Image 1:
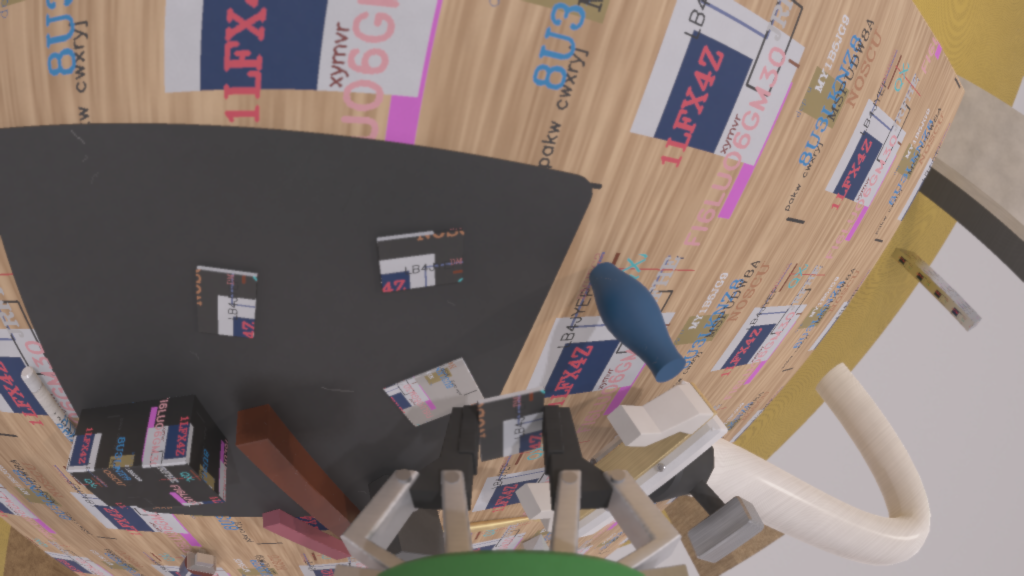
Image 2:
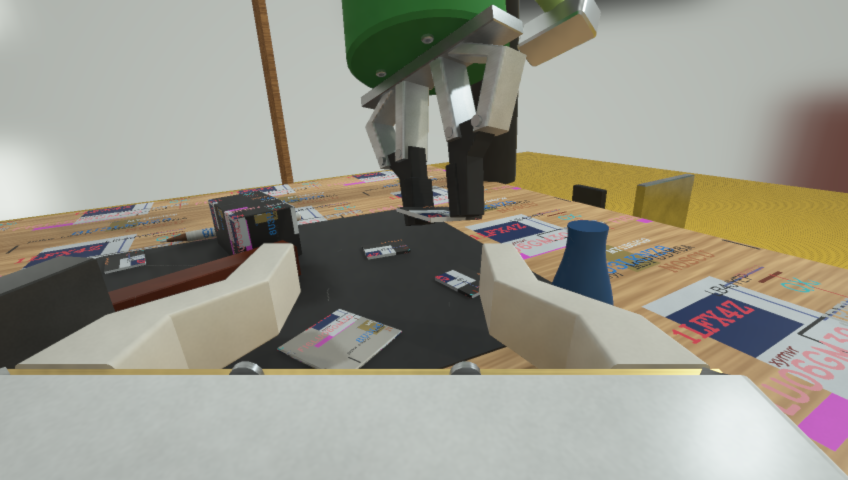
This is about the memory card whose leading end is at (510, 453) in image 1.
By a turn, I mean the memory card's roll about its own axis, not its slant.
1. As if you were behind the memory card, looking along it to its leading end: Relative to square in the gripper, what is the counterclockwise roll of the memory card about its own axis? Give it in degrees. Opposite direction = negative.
18
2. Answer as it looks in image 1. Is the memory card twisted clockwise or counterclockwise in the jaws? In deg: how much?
Counterclockwise, 18°
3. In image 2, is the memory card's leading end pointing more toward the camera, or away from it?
Toward
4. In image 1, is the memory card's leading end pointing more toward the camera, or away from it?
Away
